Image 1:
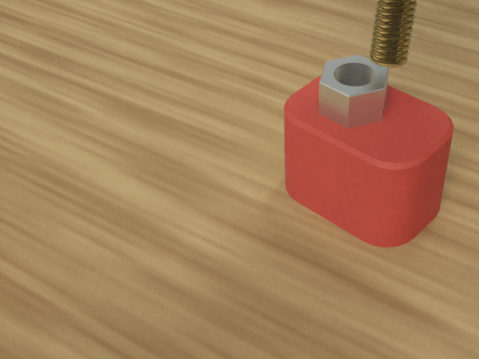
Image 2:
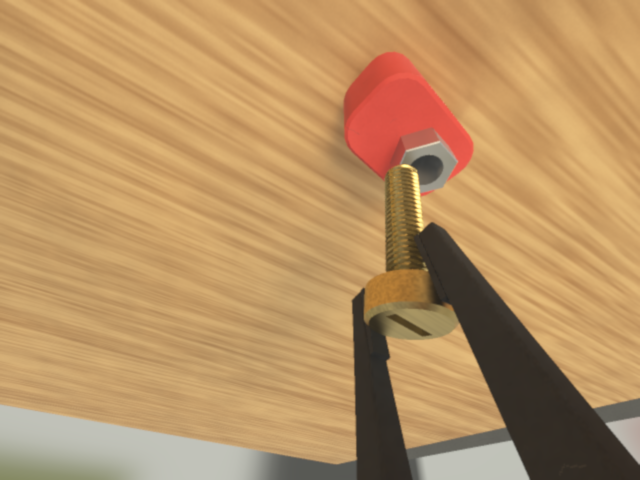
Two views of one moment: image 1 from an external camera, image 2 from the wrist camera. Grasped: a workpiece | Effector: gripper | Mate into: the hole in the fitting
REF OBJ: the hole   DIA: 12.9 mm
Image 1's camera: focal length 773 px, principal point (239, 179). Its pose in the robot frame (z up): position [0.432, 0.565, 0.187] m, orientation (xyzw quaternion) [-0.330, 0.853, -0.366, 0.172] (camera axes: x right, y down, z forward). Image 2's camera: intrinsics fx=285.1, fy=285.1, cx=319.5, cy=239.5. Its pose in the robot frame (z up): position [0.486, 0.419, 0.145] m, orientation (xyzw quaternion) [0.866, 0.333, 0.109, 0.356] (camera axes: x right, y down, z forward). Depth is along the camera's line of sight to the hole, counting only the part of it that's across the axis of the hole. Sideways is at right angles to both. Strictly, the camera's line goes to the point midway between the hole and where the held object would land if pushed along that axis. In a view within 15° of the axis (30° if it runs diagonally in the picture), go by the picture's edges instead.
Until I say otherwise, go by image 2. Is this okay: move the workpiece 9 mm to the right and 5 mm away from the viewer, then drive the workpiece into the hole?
Not yet. Tilt the workpiece's rear end 9° to the right and 6° toward the viewer, pivoting on its tip. Then make that move, and guide it straight in.
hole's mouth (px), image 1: (354, 74)
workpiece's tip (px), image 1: (387, 59)
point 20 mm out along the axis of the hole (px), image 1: (357, 17)
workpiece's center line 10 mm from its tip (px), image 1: (392, 29)
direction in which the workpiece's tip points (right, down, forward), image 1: [-0.04, 0.84, 0.54]
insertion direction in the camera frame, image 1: [0.05, 0.74, 0.67]
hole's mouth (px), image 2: (425, 170)
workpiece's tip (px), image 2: (401, 176)
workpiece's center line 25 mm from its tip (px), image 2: (404, 229)
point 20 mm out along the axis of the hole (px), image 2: (438, 202)
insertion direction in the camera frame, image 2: [0.05, -0.69, 0.72]
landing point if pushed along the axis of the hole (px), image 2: (398, 169)
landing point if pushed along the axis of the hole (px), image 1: (386, 74)
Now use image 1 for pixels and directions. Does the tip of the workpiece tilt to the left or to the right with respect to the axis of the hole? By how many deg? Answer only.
3° left
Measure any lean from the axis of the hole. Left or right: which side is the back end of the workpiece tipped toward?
Right
